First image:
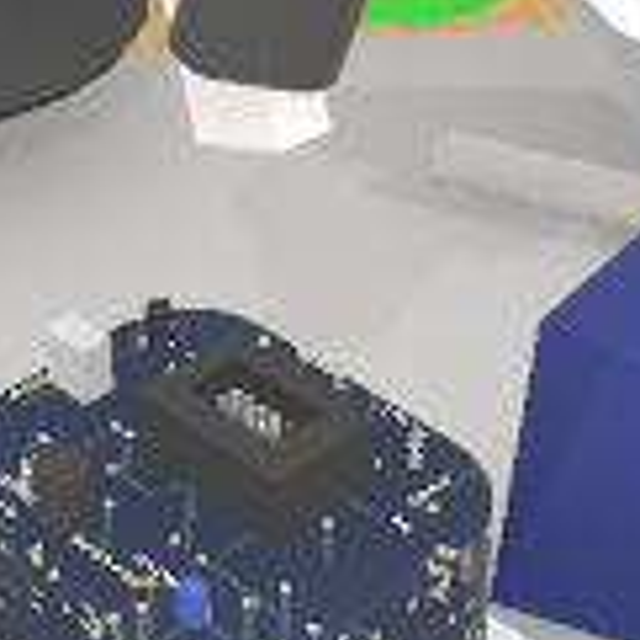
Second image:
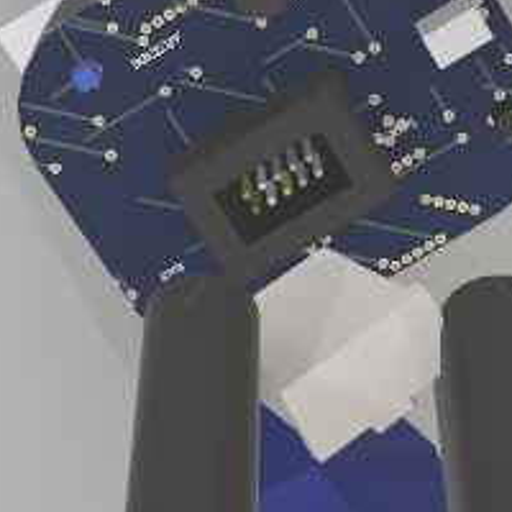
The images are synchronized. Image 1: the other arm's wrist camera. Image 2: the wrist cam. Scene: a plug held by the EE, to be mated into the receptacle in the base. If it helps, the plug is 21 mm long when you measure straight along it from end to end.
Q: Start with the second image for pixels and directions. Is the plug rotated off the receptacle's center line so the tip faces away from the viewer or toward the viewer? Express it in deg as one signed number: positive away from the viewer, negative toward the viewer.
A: 6
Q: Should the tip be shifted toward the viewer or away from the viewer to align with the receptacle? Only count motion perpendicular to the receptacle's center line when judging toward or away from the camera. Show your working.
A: The second image: tip at [281, 315], receptacle at [282, 188]
The first image: tip at [263, 138], receptacle at [254, 399]
Let g be the gap along the axis, d the offset away from the second image's camera, and s the offset to the right in the second image
s ≈ -1.3 mm
In the second image it looks 11.3 mm out along the axis: 0.31 g + 0.95 d + 0.01 s = 11.3
In the first image it looks 25.1 mm out along the axis: 0.78 g + 0.18 d + 0.6 s = 25.1
Solving: g = 32.9 mm, d = 1.2 mm
So: Toward
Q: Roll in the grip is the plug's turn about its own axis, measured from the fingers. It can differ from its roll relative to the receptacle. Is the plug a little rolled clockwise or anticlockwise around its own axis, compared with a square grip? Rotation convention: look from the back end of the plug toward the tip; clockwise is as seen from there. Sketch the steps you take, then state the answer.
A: Across its tip, its midline runs from [223, 356] to [339, 274]
Square in the fingers, that would run from [213, 321] to [348, 309]
So it's rolled about 31° anticlockwise
So: Anticlockwise
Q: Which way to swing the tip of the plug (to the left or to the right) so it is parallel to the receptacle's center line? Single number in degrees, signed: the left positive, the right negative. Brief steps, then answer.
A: Tip at [281, 315]
20 mm back along its center line: [370, 372]
If it were straight, that would be at [290, 410]
The difference has a component of 84.2 px to the right
At about 12.59 px/mm, that's 84.2 / 12.59 = 6.7 mm
Its back end leans asin(6.7 / 20) = 20° that way, so its tip points to the left
So: -20
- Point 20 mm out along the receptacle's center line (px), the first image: [250, 242]
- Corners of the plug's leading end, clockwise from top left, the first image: [197, 144], [247, 122], [331, 131], [280, 154]
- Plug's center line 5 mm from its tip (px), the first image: [252, 88]
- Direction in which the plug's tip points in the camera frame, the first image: [0.25, 0.91, 0.32]
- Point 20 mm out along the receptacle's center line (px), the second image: [289, 252]
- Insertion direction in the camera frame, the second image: [-0.04, -0.25, 0.97]
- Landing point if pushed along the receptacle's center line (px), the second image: [272, 201]
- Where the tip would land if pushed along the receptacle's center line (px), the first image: [269, 404]
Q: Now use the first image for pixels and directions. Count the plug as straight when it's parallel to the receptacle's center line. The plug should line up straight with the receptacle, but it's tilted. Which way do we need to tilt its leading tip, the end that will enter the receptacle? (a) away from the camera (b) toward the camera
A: a
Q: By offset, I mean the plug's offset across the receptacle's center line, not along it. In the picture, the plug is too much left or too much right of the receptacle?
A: Too much right
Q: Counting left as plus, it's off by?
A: -1.6 mm
